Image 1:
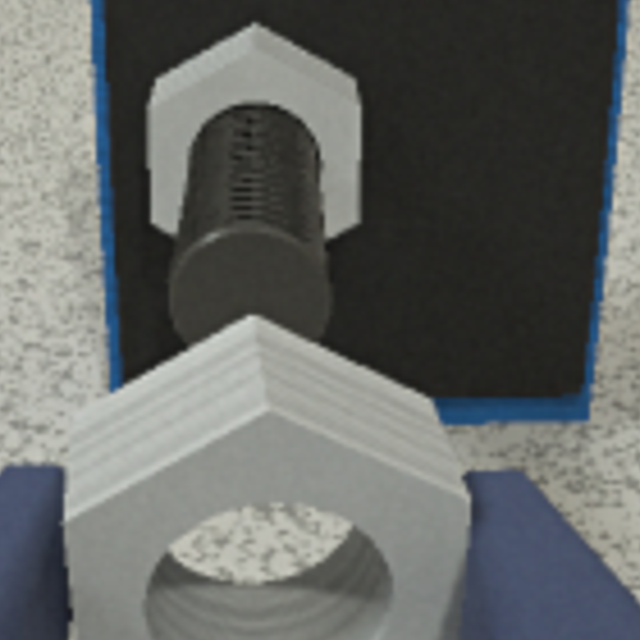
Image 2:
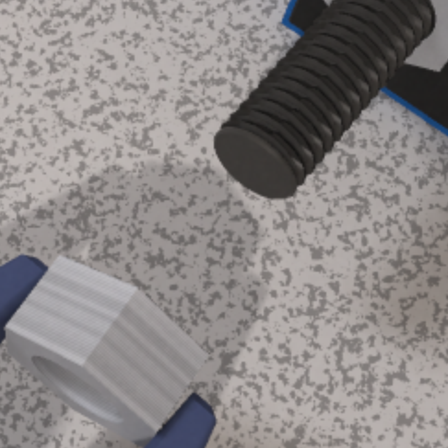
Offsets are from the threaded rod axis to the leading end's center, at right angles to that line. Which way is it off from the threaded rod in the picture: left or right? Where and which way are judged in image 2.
Right
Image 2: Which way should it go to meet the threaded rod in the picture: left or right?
Left
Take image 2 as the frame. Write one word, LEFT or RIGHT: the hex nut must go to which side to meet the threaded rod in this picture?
LEFT
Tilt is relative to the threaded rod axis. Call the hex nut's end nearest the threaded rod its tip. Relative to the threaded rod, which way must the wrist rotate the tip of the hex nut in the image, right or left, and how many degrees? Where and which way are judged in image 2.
Right, 5 degrees
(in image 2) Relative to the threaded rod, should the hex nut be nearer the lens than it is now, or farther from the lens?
Nearer
